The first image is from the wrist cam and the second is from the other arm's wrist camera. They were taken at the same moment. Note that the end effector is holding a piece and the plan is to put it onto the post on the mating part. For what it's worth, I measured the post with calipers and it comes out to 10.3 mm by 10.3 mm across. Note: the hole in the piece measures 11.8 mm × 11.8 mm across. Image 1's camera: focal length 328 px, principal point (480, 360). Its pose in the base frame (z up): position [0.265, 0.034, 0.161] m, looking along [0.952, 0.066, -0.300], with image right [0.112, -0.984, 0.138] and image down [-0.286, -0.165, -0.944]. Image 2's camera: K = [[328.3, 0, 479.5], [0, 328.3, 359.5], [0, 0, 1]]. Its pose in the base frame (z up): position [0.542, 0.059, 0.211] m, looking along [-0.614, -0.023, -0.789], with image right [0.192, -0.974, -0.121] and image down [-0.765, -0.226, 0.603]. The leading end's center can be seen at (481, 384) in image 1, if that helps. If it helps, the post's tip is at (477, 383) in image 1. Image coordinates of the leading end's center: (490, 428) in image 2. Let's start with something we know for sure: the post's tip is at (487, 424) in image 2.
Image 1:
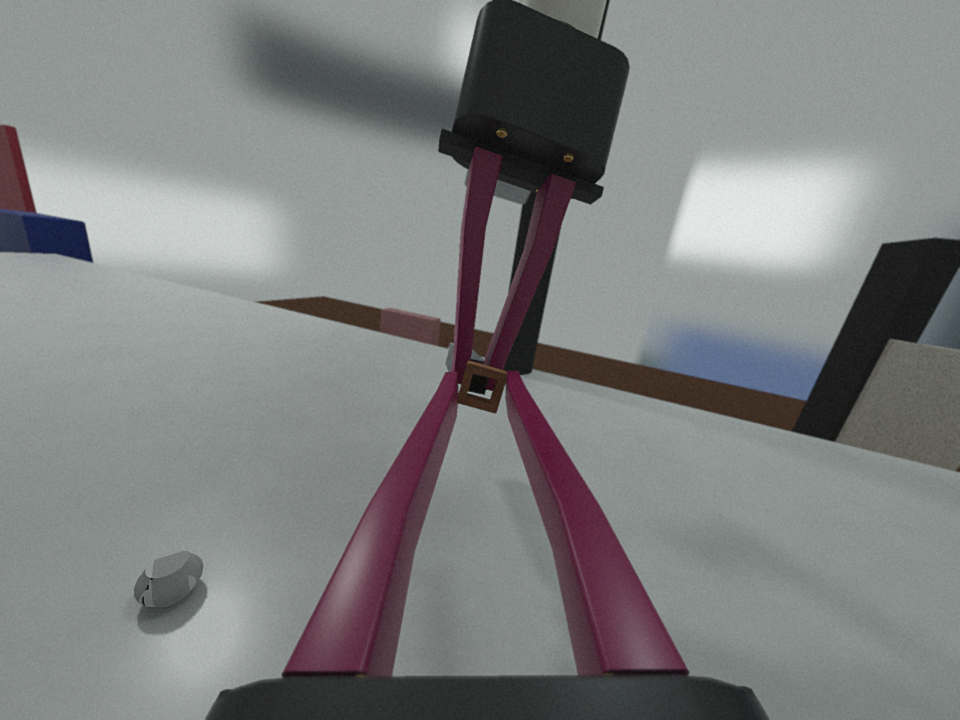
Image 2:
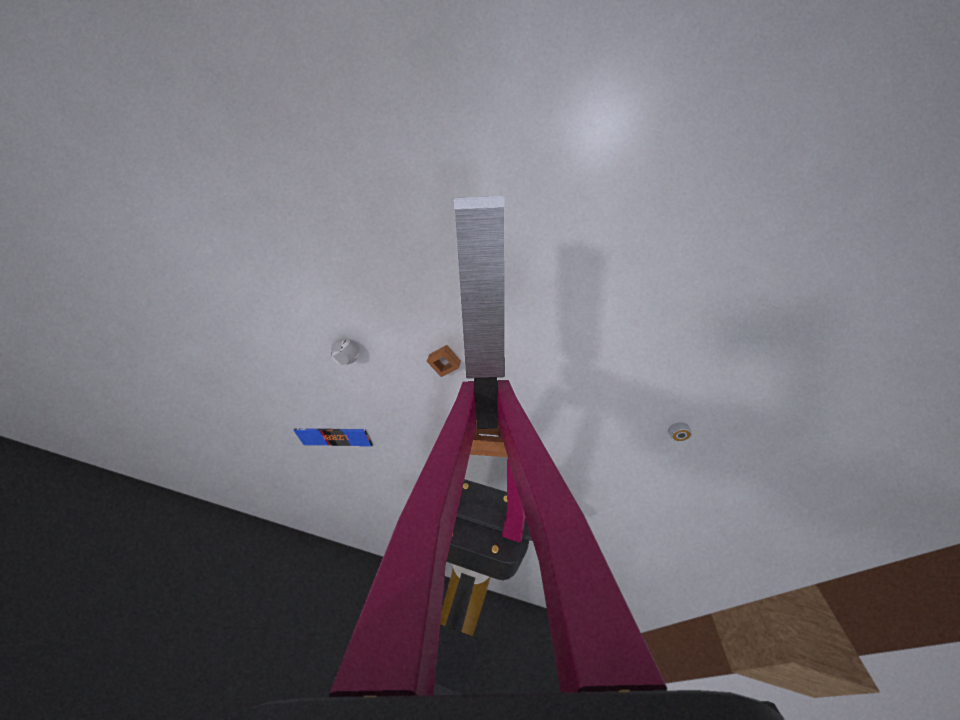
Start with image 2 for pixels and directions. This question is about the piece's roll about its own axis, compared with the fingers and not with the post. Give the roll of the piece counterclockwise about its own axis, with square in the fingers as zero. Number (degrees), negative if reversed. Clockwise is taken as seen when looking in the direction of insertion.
-16
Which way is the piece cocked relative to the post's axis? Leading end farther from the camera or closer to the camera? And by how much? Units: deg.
1 degree closer
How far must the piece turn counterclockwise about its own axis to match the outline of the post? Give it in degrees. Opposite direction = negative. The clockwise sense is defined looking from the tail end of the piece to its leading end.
2
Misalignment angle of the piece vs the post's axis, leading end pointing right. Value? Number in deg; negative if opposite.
10
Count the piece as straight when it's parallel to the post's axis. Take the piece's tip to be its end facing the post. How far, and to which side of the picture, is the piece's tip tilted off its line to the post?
10° to the right
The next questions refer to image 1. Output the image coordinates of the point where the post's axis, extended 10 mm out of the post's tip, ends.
(481, 388)
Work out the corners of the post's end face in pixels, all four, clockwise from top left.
(472, 375), (486, 378), (483, 392), (468, 389)
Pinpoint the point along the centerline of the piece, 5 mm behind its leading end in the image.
(481, 386)
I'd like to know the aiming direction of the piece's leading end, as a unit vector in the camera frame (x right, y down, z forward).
[0.00, -0.12, 0.99]
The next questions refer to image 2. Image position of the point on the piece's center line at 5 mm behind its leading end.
(489, 435)
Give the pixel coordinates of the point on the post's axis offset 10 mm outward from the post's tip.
(487, 439)
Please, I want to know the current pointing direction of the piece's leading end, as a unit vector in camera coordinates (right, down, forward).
[0.13, -0.88, -0.46]
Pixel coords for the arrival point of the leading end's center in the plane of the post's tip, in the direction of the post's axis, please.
(490, 424)
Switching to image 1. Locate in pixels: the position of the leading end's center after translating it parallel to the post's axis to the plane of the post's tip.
(481, 383)
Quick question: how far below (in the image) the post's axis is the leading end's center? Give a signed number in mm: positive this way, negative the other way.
0
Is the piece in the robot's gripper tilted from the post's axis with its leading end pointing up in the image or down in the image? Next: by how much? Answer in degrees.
2 degrees down
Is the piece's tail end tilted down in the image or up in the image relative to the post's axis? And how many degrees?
2 degrees up
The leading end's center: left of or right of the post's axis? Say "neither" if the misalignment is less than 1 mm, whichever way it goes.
right
